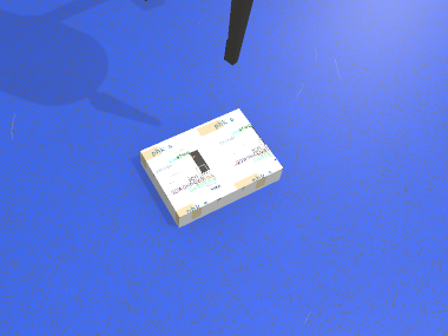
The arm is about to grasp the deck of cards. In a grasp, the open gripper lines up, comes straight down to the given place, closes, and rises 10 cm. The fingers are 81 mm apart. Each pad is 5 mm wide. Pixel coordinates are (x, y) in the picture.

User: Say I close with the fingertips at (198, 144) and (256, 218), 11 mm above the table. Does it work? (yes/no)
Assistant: no
